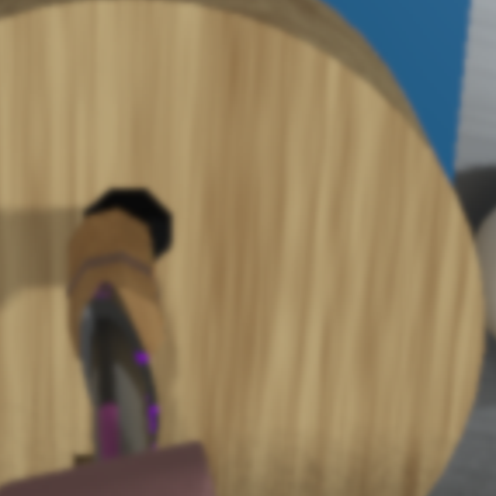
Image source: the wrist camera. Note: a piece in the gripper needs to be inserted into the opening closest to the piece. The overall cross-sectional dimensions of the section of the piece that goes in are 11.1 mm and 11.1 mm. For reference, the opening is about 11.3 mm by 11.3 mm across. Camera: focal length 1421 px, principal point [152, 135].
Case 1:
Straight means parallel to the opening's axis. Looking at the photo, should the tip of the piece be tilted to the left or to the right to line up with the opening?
To the right.
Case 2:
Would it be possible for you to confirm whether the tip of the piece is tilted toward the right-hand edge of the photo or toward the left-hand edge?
It is tilted toward the left-hand edge.
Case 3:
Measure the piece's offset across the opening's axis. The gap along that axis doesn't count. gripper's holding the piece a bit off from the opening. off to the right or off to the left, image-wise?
to the left
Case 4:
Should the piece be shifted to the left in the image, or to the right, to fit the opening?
It should be shifted to the right.
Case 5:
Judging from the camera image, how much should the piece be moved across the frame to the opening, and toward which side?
2 mm toward the right
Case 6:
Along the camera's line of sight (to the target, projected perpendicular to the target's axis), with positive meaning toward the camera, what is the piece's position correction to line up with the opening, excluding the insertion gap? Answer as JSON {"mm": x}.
{"mm": 3}
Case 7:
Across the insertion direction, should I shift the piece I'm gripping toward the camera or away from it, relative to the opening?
I should shift it toward the camera.
